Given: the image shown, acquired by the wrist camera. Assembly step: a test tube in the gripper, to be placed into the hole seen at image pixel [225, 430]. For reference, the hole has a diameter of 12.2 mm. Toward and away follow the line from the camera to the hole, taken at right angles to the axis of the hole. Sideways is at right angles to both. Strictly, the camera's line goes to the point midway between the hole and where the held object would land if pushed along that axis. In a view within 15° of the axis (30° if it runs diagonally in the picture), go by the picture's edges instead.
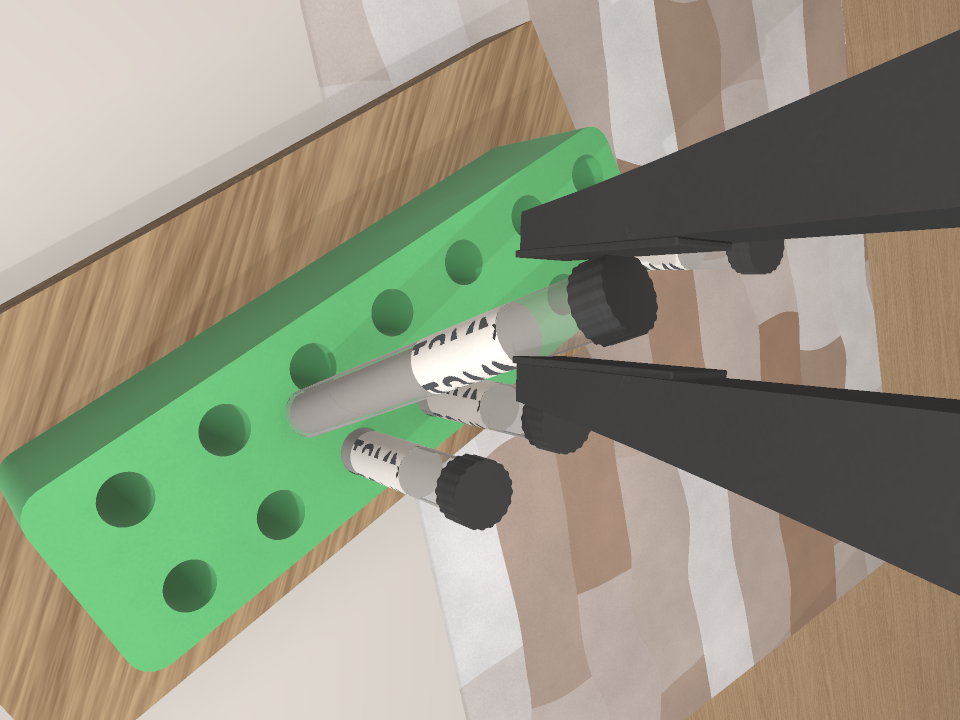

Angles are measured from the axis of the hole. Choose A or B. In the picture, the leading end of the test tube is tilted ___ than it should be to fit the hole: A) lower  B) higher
A
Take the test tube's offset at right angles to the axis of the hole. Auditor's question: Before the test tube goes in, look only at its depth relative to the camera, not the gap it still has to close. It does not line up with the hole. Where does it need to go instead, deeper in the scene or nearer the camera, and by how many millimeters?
Nearer the camera, 15.4 mm
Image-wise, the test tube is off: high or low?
High
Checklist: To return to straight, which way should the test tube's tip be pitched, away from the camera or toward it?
The tip should be pitched 2° away from the camera.
